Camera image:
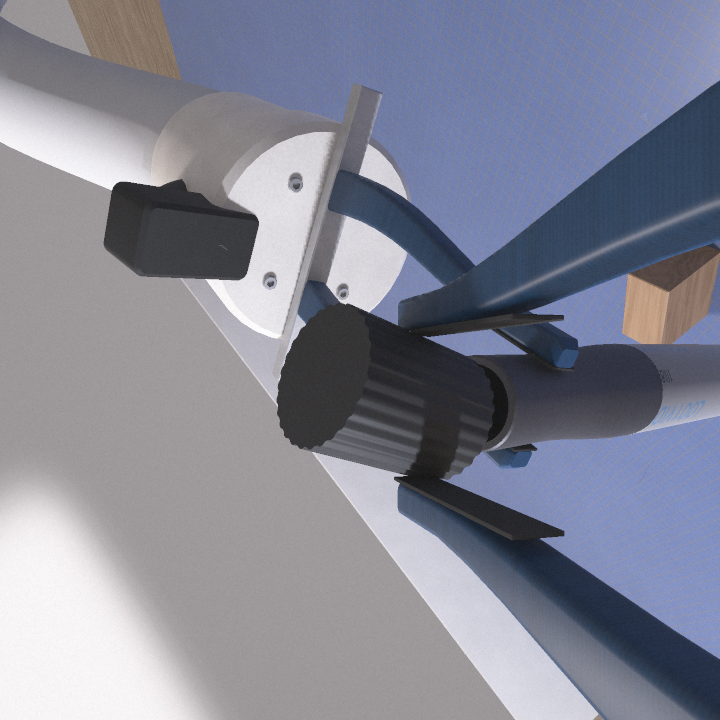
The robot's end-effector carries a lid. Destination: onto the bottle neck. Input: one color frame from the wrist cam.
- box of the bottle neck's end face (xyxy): [437, 355, 516, 452]
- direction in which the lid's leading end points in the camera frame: [0.75, 0.29, 0.59]
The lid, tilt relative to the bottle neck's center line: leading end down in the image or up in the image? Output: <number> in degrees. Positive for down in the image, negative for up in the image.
18
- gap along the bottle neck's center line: 9.8 mm
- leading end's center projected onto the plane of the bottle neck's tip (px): (475, 412)
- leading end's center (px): (441, 416)
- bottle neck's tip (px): (474, 403)
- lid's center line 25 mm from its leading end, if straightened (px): (336, 428)
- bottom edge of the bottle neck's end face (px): (480, 452)
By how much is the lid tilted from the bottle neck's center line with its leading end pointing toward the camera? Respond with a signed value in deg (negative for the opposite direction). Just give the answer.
1
